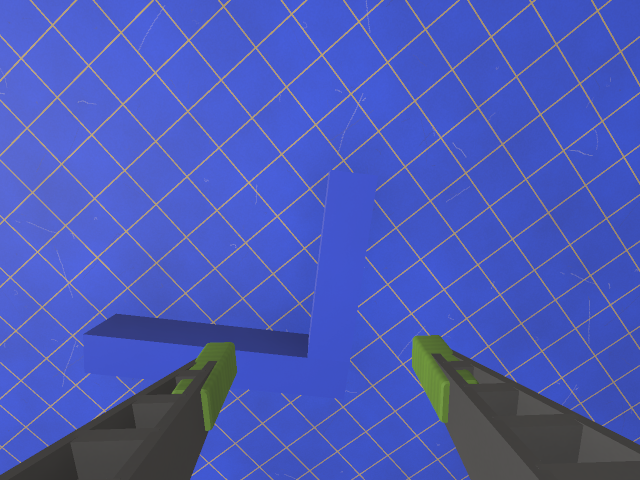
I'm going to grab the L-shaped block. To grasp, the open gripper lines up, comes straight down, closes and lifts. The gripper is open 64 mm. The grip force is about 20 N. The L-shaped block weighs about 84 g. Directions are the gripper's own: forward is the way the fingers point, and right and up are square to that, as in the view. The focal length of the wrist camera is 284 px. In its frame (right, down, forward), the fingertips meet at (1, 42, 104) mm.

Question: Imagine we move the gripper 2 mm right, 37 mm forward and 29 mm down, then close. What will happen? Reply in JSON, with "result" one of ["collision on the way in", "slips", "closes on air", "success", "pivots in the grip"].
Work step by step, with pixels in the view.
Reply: Open fingertips: (266, 365) and (391, 361)
Their height above the table: 12 mm
Way in: a finger hits the L-shaped block at (262, 388).
Answer: {"result": "collision on the way in"}

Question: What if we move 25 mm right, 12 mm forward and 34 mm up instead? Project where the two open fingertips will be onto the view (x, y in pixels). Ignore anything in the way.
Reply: (302, 257) and (468, 252)

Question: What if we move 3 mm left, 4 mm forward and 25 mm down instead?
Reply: (237, 410) and (400, 404)

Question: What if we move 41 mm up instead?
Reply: (225, 249) and (414, 243)
